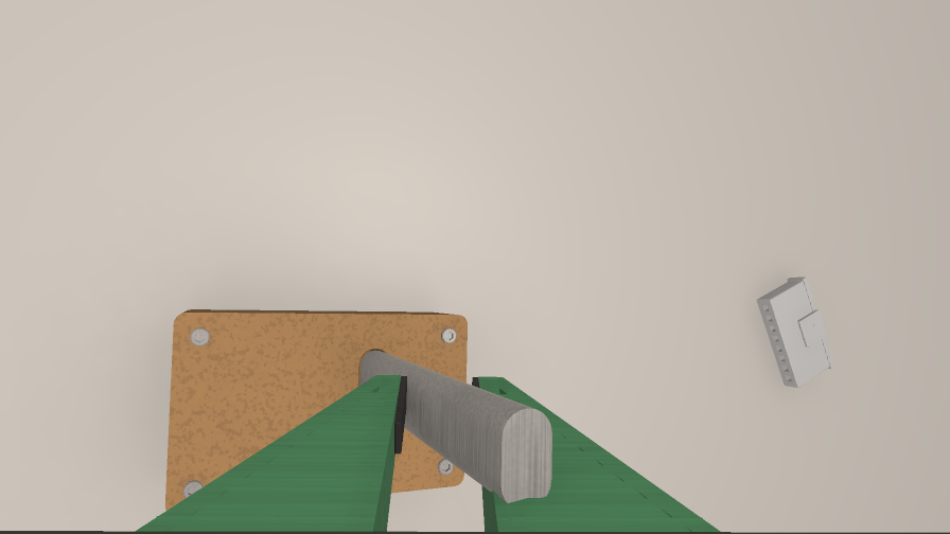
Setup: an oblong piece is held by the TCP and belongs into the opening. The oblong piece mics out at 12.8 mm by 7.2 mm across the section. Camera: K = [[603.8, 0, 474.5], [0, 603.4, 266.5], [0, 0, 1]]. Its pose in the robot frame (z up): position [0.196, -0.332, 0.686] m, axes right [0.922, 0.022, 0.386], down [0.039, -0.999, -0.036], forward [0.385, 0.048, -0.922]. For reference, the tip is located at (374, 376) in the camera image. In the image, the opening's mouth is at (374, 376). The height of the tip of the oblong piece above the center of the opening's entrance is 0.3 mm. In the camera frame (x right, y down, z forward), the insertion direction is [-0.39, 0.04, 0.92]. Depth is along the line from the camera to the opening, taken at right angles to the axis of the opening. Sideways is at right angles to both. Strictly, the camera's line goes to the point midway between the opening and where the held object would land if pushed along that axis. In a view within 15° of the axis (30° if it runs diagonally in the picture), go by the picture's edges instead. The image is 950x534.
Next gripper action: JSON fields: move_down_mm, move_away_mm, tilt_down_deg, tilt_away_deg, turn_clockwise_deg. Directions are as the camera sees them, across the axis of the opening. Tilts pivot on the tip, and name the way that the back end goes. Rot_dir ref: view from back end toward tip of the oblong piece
{"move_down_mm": 0.0, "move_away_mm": 0.1, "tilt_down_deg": 0, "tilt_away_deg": 0, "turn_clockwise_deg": 0}

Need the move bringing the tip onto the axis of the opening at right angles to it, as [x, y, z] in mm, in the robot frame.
[0.1, 0.0, 0.0]

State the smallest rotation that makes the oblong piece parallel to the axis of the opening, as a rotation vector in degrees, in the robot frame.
[0, 0, 0]

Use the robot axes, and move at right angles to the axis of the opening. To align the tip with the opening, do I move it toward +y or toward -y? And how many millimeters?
0.0 mm

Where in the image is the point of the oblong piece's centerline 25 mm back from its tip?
(402, 391)

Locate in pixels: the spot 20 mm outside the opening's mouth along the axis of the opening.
(396, 387)

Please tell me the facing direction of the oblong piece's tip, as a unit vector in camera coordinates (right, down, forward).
[-0.39, 0.04, 0.92]

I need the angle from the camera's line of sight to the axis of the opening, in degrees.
15

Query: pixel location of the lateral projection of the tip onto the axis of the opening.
(375, 376)

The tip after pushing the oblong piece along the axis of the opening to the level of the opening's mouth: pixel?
(374, 375)
